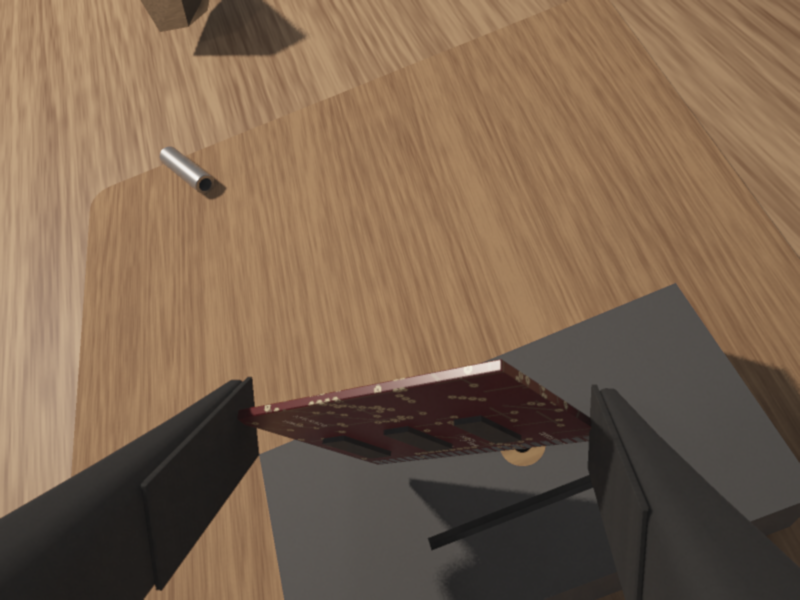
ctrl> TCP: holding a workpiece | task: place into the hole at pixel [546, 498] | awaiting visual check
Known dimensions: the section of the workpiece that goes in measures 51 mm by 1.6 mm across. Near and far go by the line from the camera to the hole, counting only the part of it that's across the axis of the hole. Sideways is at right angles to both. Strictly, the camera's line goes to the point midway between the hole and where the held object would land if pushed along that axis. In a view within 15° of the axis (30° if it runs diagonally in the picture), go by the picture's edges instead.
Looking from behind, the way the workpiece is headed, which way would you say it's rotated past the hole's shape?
Clockwise.

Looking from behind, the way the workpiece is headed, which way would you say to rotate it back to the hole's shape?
Counterclockwise.

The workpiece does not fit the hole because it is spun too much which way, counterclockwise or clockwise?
clockwise

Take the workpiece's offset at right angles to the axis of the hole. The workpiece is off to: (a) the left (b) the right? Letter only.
a

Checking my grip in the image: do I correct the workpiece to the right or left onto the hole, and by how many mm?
Right, 7.1 mm

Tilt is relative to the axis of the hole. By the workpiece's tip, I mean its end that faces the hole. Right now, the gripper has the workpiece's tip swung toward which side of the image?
Right

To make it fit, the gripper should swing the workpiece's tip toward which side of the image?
Left

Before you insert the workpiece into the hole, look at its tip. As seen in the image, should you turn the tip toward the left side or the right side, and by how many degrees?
The left side, 19 degrees

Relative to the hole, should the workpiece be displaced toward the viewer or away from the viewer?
Toward the viewer
